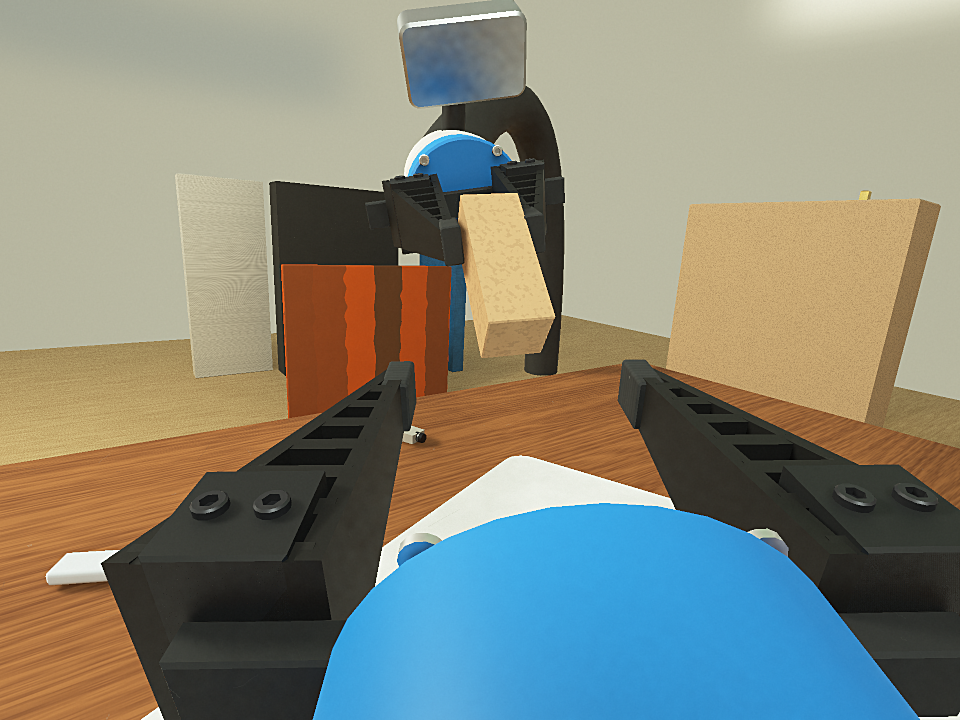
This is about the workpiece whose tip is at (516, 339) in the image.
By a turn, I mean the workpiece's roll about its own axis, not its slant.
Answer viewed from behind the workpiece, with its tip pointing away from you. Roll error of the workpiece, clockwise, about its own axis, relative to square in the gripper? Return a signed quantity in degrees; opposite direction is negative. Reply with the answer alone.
-7
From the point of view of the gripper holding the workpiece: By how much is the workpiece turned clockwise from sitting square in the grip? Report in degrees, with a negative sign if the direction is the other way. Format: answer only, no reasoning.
-7
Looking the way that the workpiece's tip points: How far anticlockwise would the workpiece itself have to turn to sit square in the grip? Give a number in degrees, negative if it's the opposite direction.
-7
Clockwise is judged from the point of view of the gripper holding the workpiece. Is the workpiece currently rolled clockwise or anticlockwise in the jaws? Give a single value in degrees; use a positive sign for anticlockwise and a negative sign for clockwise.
7
